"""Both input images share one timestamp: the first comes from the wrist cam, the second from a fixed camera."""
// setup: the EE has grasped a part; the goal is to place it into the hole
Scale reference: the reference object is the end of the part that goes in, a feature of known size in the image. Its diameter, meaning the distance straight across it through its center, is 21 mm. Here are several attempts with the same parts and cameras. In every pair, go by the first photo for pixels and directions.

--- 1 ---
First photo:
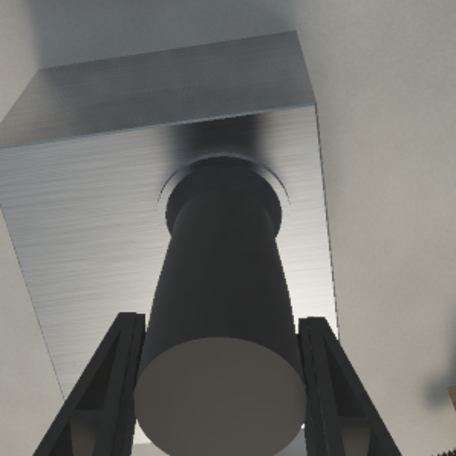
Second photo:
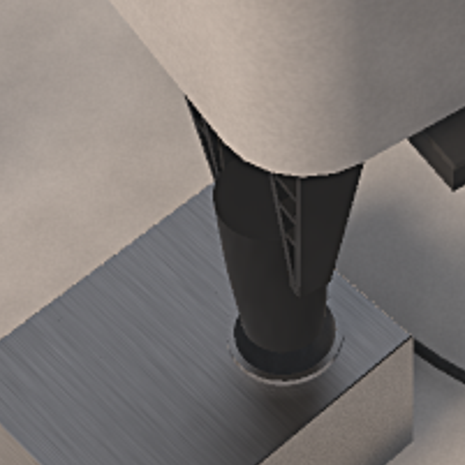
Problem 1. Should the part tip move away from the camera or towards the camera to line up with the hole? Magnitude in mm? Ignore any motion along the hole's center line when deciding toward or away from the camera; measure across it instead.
0.0 mm
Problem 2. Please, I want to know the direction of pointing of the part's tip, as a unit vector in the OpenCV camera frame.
[0.03, -0.47, 0.88]

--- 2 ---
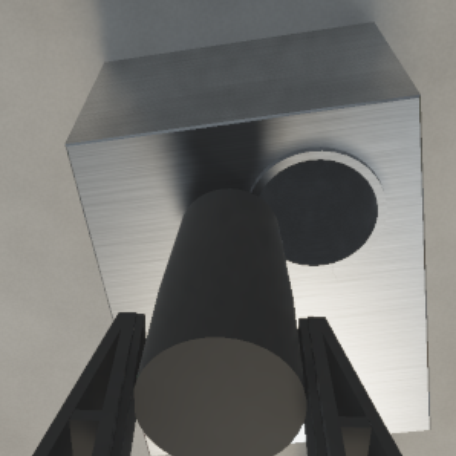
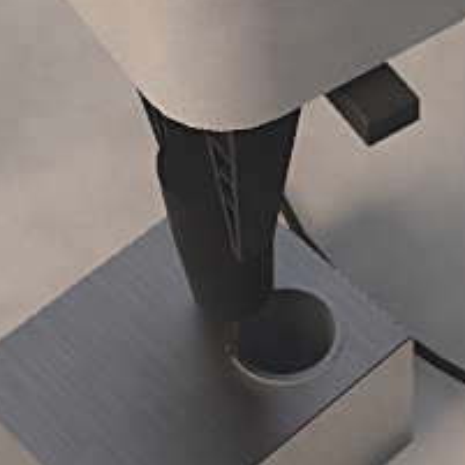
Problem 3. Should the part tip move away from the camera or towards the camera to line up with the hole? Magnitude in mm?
1.3 mm towards
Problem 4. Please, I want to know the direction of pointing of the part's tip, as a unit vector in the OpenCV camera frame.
[0.06, -0.47, 0.88]

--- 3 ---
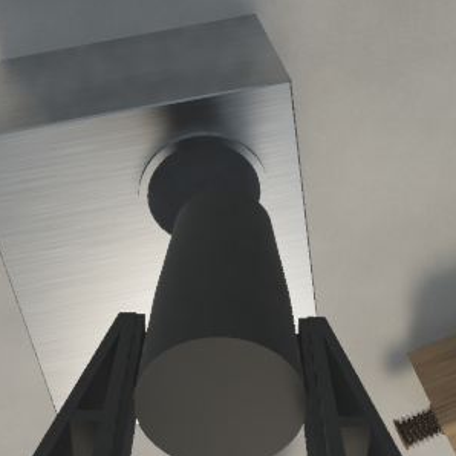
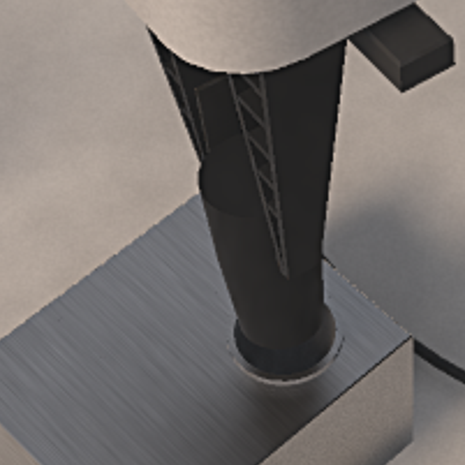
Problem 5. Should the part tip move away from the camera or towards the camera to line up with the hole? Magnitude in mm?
2.2 mm towards
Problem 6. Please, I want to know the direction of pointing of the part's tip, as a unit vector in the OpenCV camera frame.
[0.03, -0.47, 0.88]

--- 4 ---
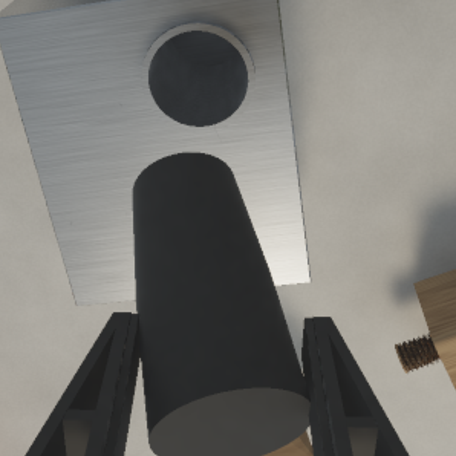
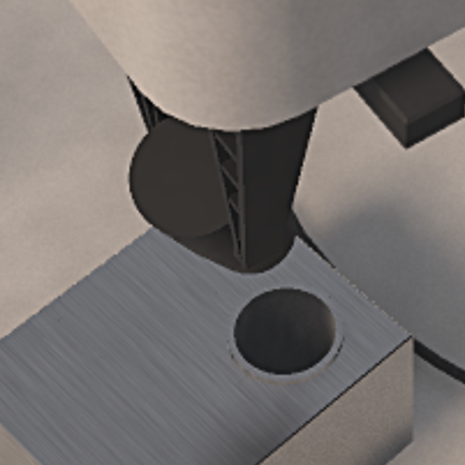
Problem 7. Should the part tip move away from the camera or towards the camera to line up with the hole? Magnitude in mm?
5.0 mm towards
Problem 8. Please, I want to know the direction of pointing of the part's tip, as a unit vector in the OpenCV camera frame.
[-0.17, -0.74, 0.65]
